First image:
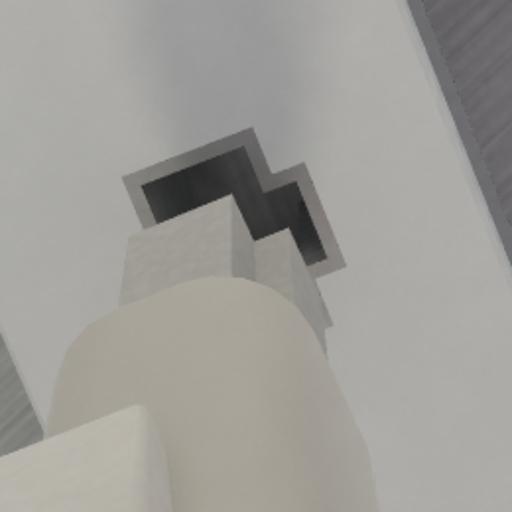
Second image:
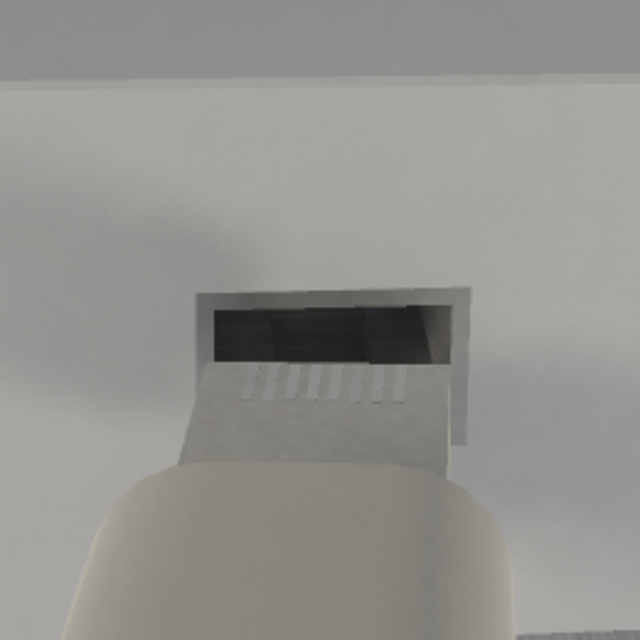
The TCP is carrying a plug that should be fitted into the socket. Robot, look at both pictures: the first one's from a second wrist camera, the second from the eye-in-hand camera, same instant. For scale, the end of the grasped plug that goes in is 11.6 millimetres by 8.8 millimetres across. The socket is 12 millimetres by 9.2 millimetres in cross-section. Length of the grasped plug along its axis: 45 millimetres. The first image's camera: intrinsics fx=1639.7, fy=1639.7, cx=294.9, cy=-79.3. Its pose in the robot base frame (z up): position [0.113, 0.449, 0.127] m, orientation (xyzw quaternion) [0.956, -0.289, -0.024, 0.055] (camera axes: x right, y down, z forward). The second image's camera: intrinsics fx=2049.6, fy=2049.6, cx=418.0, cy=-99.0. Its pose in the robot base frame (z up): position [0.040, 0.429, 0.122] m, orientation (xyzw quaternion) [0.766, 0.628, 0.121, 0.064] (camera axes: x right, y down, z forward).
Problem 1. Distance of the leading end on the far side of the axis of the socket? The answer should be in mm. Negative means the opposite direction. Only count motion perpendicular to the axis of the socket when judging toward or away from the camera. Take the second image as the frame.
-0.5
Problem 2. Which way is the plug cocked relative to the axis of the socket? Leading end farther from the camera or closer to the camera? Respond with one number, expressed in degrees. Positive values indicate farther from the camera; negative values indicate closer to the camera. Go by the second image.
1
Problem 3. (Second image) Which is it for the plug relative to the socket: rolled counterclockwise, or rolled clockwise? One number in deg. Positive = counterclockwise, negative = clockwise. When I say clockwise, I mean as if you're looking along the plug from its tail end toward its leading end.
1
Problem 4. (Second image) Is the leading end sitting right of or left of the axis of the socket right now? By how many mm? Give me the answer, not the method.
0.5 mm left
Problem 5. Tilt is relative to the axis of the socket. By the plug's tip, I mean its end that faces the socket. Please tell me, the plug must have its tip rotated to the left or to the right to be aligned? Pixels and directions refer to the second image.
To the left.
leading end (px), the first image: (219, 295)
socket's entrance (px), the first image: (228, 251)
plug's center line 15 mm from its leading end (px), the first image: (216, 432)
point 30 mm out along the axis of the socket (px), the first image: (191, 463)
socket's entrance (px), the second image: (333, 370)
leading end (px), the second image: (329, 423)
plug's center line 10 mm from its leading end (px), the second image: (312, 537)
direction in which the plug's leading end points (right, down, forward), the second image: [0.03, -0.25, 0.97]
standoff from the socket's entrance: 6.2 mm
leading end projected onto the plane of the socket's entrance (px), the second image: (321, 363)
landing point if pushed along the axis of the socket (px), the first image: (225, 262)
